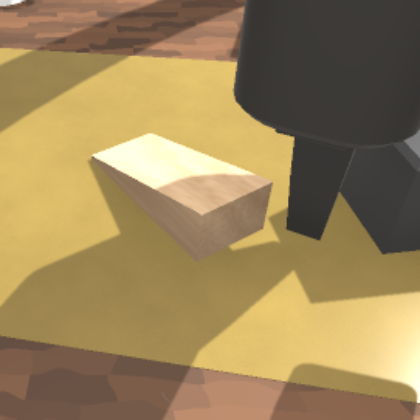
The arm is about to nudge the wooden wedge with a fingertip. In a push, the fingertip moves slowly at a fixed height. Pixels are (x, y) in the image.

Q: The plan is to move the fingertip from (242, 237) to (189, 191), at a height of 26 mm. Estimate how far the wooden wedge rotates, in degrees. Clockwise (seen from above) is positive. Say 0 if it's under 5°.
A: 13
